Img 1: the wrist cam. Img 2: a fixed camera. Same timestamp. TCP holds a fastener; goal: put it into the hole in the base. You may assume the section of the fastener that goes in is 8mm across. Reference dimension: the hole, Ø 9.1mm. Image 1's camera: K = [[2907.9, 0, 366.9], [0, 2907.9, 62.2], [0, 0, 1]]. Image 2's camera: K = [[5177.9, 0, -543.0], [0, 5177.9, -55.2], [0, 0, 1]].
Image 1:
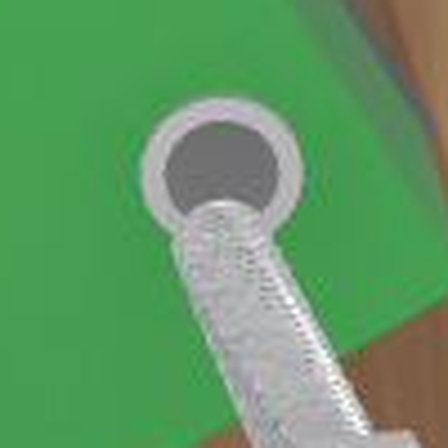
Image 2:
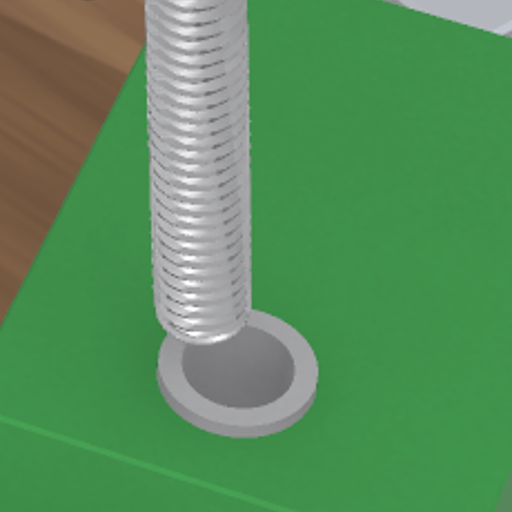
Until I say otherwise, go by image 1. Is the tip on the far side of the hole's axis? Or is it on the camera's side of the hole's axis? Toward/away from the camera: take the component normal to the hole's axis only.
far side
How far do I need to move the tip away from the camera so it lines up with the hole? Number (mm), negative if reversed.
-5
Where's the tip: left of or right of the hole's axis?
left
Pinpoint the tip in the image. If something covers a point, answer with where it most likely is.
(219,243)
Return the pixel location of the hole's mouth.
(221,174)
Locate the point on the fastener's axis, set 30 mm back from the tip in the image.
(293,398)
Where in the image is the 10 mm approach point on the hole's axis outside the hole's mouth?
(227,220)
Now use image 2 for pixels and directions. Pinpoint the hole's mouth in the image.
(238,366)
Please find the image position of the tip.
(202,309)
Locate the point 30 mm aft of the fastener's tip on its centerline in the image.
(197,72)
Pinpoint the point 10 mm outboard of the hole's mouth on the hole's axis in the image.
(249,282)
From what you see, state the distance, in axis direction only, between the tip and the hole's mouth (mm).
2 mm
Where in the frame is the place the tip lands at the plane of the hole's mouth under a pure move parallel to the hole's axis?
(200,326)
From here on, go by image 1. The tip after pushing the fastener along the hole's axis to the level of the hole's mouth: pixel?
(218,234)
